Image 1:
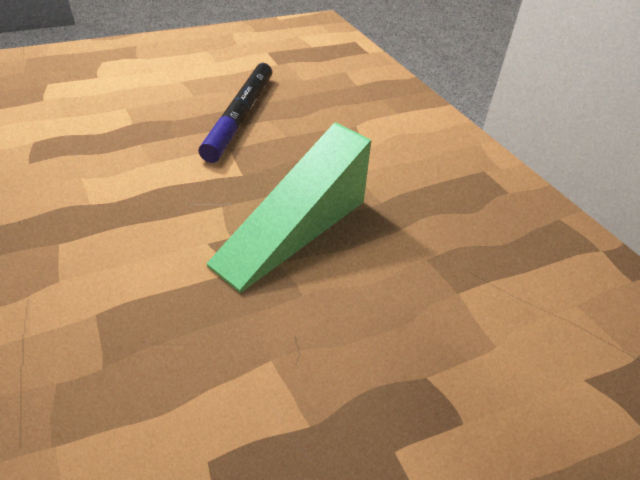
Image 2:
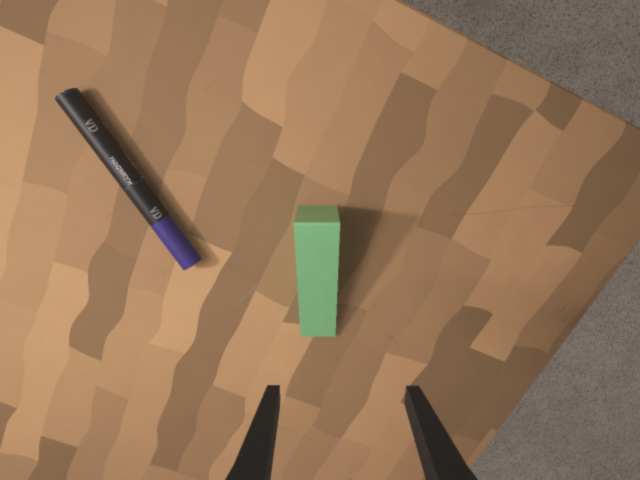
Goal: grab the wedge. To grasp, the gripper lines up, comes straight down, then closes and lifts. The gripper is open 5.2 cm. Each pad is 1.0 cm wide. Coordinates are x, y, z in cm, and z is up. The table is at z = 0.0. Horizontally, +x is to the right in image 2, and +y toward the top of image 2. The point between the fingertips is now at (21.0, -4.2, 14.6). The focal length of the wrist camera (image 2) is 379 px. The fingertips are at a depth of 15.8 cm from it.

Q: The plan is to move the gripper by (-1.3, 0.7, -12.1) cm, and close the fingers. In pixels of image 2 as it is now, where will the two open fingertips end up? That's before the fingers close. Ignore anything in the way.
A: (278, 268) and (351, 268)

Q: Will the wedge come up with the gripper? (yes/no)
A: yes

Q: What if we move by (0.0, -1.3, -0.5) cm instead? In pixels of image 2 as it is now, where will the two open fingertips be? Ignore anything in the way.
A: (282, 410) and (400, 411)

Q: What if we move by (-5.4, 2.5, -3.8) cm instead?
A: (176, 299) and (282, 299)
